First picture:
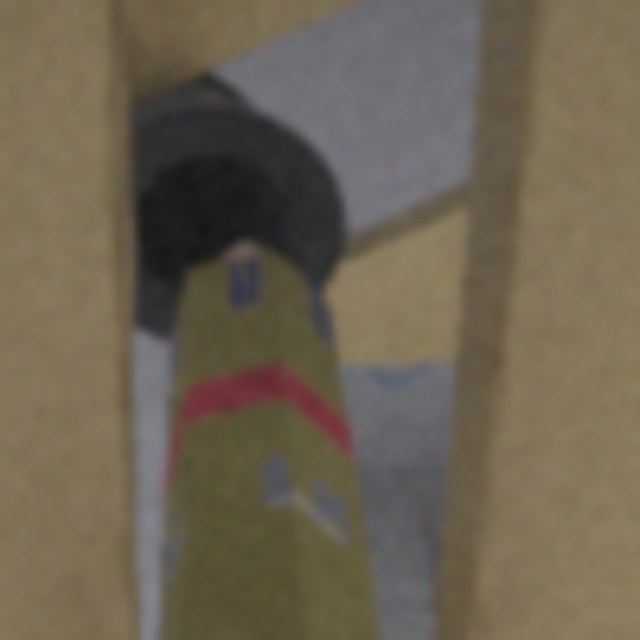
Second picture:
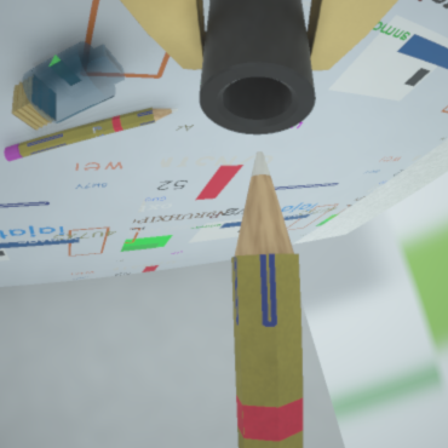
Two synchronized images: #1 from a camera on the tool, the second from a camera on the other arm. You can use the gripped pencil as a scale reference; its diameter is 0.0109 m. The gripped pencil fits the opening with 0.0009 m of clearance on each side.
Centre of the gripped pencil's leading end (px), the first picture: (245, 250)
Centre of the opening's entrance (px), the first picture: (215, 229)
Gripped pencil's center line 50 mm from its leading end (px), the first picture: (260, 515)
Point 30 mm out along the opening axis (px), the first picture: (293, 295)
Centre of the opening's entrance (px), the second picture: (257, 104)
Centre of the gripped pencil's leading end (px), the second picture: (259, 152)
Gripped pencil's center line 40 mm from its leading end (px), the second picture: (268, 398)
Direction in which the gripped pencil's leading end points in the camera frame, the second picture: [-0.03, -0.97, 0.24]
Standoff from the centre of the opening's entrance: 10 mm
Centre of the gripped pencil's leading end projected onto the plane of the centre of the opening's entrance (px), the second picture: (259, 102)
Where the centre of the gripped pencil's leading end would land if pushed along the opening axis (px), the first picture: (221, 230)

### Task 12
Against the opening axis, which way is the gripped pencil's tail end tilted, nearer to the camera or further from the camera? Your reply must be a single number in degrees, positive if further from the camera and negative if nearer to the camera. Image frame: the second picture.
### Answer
12

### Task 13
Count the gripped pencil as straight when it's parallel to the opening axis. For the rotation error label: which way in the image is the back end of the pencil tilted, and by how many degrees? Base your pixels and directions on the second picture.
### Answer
Right, 2°

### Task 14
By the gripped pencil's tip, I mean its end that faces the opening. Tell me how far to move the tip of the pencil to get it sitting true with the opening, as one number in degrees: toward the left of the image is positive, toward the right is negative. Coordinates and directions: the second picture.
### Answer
-2°

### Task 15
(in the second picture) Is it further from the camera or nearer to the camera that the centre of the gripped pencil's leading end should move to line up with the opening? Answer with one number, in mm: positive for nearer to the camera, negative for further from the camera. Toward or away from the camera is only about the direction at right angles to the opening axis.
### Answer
0
